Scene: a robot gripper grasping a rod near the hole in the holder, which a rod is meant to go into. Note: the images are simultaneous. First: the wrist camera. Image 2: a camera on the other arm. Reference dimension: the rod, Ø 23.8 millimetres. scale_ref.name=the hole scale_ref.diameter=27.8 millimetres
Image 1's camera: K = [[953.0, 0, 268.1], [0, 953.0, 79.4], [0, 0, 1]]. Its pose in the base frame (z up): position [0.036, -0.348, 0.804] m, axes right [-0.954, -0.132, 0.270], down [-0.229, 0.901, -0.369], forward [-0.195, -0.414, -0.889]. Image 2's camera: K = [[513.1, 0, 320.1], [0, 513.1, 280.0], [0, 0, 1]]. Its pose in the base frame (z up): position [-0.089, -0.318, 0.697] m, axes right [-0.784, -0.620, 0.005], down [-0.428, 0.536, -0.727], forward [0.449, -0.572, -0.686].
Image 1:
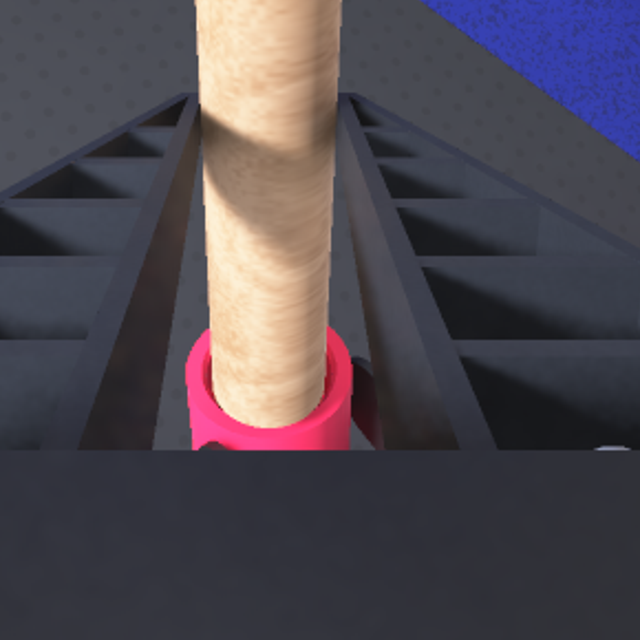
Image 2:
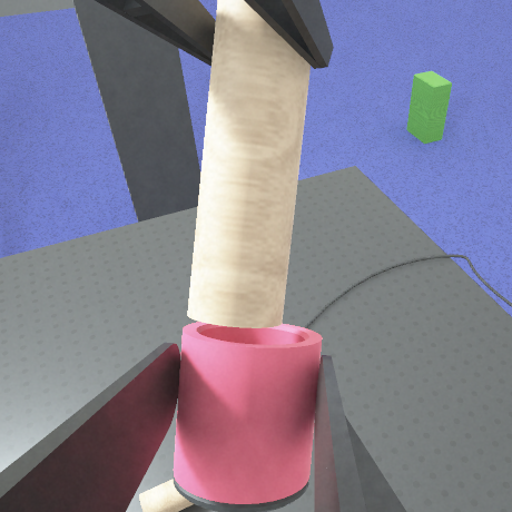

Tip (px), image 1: (268, 381)
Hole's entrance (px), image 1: (269, 367)
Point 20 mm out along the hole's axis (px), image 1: (266, 302)
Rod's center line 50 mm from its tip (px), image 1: (268, 195)
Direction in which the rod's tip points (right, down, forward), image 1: [0.00, 0.86, 0.52]
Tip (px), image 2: (235, 318)
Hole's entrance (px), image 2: (253, 332)
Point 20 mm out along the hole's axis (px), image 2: (259, 257)
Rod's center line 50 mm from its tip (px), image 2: (256, 118)
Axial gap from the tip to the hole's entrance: 4.4 mm
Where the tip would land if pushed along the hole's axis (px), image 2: (234, 335)
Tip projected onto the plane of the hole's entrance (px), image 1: (269, 395)
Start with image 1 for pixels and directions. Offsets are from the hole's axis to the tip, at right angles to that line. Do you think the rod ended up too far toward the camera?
Yes
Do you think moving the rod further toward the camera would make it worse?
Yes
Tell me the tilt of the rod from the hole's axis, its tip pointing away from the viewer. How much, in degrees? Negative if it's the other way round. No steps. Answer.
-1
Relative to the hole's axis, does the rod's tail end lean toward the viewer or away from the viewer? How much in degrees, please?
Away, 1 degree
